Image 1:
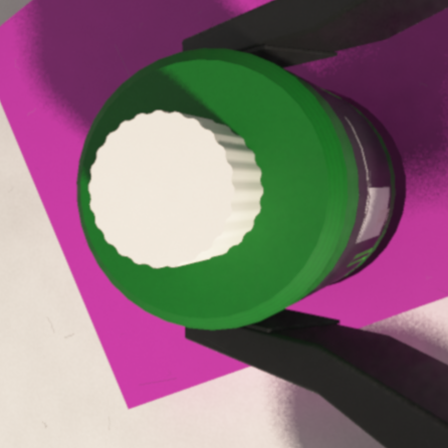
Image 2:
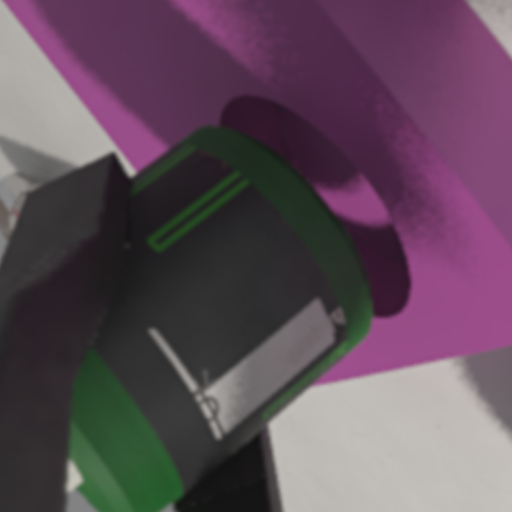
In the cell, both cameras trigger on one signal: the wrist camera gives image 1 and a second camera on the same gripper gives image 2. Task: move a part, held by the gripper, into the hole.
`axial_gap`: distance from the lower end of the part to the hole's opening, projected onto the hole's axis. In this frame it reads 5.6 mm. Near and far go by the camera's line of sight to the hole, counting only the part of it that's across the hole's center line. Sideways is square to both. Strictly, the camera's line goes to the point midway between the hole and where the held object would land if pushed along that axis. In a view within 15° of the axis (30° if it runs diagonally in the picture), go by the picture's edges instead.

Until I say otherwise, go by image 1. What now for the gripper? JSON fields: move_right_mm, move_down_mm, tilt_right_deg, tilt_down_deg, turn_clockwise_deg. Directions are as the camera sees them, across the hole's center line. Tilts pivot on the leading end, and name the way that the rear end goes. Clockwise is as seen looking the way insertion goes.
{"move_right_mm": 0.4, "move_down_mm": -0.1, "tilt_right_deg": 0, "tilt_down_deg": 0, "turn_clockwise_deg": 0}
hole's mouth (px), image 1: x=290, y=187
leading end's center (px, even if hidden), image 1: x=281, y=188
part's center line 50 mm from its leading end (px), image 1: x=188, y=189
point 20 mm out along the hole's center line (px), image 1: x=263, y=188
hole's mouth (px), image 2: x=310, y=210
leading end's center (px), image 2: x=284, y=230
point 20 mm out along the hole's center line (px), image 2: x=217, y=286
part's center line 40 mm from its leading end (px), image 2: x=85, y=387
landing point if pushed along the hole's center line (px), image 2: x=309, y=210
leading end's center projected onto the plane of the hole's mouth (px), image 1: x=288, y=188
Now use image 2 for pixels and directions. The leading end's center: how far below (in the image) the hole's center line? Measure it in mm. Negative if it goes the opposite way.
-0.2
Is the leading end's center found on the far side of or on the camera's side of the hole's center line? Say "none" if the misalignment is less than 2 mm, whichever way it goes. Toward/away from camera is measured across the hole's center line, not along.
none
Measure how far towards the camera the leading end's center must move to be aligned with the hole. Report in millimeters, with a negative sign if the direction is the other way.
+0.4
